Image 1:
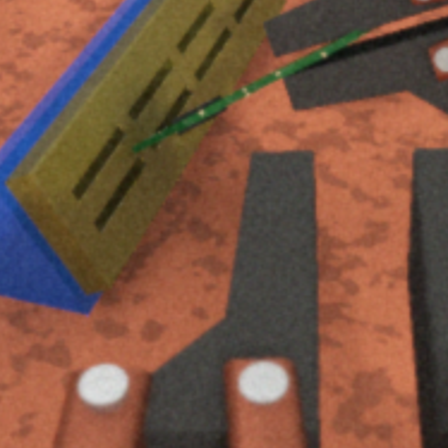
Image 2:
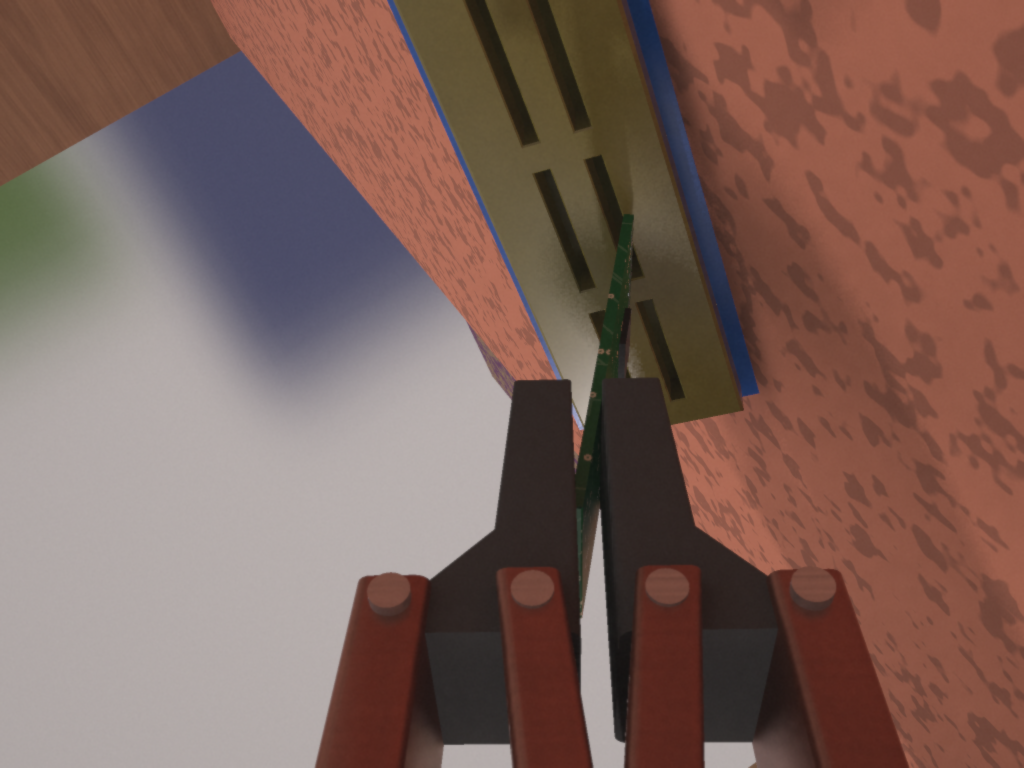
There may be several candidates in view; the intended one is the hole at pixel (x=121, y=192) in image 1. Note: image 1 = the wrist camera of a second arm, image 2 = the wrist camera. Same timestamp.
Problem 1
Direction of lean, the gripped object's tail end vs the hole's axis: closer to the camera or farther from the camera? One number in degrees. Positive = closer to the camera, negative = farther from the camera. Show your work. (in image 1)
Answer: Tip at (160, 135)
50 mm back along its center line: (340, 42)
If it were straight, that would be at (354, 69)
The difference has a component of 2.9 px closer to the camera
At about 2.13 px/mm, that's 2.9 / 2.13 = 1.4 mm
Its tail end leans asin(1.4 / 50) = 2° that way, so its tip points farther from the camera
Final answer: 2

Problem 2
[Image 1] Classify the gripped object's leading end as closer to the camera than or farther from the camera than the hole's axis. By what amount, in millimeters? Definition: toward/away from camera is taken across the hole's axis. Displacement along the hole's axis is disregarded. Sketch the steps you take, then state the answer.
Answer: Image 1: tip at (160, 135), hole at (121, 192)
Image 2: tip at (626, 272), hole at (661, 352)
Let g be the gap along the axis, d the offset away from image 1's camera, and s the offset downward in image 1
s ≈ -9.2 mm
In image 1 it looks 12.0 mm out along the axis: 0.8 g + 0.61 d + 0.01 s = 12.0
In image 2 it looks -13.5 mm out along the axis: 0.67 g - 0.72 d + 0.17 s = -13.5
Solving: g = 1.4 mm, d = 17.9 mm
Final answer: Farther, 17.9 mm

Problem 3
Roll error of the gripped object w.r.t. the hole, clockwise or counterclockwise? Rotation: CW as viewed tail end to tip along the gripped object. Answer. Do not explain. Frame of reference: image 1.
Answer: Clockwise

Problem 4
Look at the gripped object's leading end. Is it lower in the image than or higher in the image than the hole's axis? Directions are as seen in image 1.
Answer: Higher

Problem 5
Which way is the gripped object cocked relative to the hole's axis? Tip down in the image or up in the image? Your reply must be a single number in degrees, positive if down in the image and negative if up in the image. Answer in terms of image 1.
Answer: 7

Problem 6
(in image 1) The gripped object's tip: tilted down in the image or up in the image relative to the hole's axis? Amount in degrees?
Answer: Down, 7 deg

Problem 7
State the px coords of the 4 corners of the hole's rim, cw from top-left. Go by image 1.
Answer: (139, 155), (146, 164), (101, 232), (94, 223)

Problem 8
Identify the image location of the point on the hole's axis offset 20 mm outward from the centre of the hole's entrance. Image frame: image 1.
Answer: (197, 168)

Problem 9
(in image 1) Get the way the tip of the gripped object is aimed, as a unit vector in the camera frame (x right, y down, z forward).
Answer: [-0.77, 0.37, 0.52]

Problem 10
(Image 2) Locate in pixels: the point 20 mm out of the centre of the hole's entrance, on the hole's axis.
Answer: (667, 435)

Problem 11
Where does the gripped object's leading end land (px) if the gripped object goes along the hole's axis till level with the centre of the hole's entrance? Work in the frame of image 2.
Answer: (626, 266)

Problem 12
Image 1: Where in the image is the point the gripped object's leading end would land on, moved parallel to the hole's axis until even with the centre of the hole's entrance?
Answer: (154, 137)

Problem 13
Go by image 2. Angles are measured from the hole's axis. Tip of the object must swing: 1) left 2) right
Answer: 1

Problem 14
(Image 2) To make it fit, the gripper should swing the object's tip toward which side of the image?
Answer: Left

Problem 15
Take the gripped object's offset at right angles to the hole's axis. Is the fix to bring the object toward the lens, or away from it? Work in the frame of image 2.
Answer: Away from the lens, 19.5 mm.
